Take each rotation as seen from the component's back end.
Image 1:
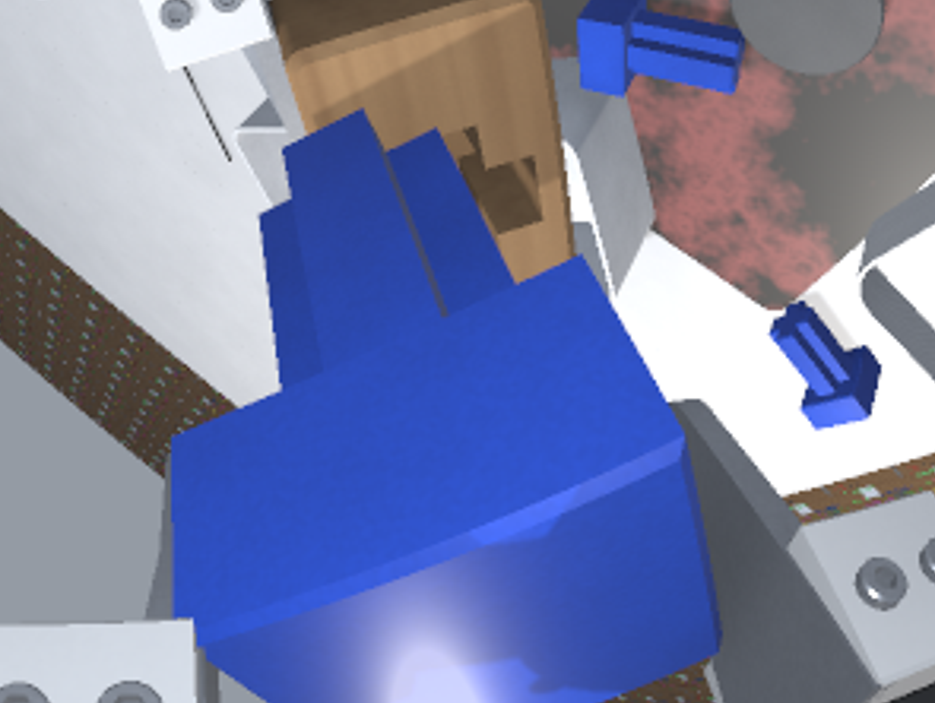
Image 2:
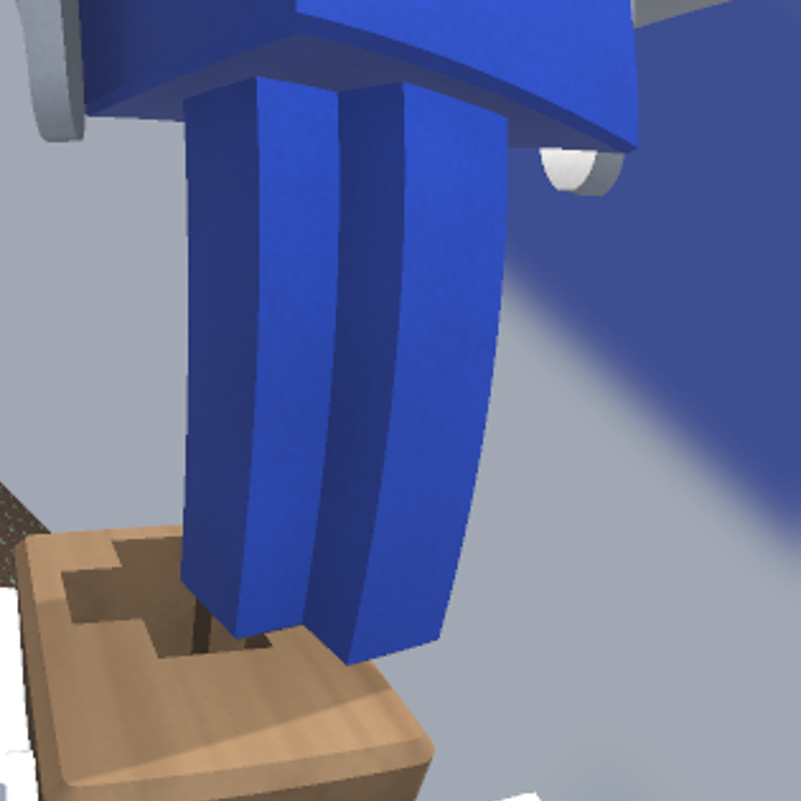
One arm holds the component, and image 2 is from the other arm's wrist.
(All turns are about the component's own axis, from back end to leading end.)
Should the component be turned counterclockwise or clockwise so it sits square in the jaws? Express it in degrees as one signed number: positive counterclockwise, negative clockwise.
-26.2

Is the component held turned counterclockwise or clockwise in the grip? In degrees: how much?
counterclockwise, 26.2 degrees
